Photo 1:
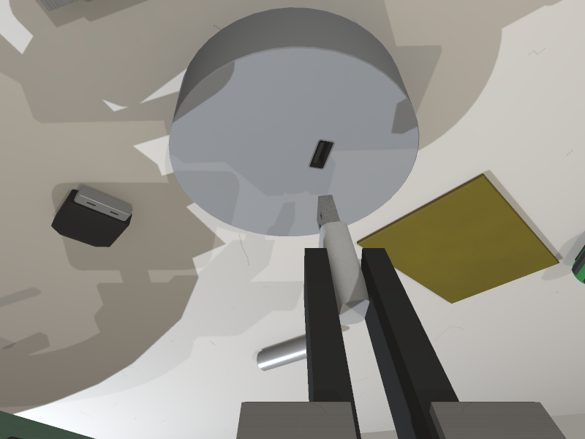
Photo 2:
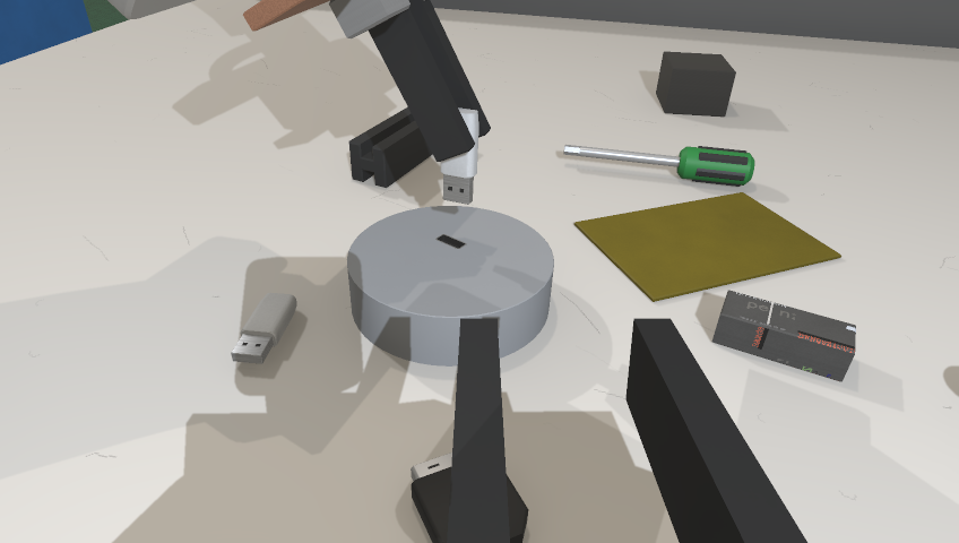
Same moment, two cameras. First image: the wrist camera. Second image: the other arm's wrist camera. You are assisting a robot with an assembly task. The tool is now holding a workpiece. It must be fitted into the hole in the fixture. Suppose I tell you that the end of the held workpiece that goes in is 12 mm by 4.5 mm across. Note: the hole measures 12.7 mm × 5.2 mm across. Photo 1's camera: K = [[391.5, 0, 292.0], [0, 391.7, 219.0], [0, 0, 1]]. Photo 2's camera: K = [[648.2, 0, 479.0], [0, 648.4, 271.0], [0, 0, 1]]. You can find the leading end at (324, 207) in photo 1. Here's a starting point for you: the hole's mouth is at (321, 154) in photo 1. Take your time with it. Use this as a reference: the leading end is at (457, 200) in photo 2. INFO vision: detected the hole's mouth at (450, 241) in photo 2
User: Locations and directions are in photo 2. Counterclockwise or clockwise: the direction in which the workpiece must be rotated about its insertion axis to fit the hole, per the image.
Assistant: clockwise
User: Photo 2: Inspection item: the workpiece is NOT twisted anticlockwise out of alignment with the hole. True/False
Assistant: False
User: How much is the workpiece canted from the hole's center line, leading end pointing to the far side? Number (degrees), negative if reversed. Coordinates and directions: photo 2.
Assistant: -6
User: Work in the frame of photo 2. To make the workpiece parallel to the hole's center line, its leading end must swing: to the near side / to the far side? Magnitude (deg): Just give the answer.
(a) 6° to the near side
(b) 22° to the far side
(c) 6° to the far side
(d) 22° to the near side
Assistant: c
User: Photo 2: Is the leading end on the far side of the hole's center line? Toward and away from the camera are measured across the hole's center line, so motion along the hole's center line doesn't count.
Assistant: No
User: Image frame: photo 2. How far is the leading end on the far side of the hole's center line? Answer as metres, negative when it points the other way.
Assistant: -0.0022
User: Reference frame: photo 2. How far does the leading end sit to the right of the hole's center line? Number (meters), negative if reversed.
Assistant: 0.0028
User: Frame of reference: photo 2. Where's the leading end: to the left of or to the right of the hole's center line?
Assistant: Right
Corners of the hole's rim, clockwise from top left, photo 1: (319, 140), (333, 142), (322, 168), (309, 166)
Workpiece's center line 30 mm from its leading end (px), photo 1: (346, 286)
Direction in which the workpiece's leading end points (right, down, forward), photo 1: [-0.15, -0.75, 0.64]
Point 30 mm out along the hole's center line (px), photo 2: (451, 180)
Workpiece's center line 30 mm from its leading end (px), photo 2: (459, 130)
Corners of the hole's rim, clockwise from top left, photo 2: (436, 239), (443, 234), (465, 243), (458, 248)
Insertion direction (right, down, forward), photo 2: [-0.03, 0.83, 0.56]
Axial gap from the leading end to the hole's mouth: 0.0215 m
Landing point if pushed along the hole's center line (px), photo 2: (457, 244)
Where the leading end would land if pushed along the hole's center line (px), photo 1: (318, 162)
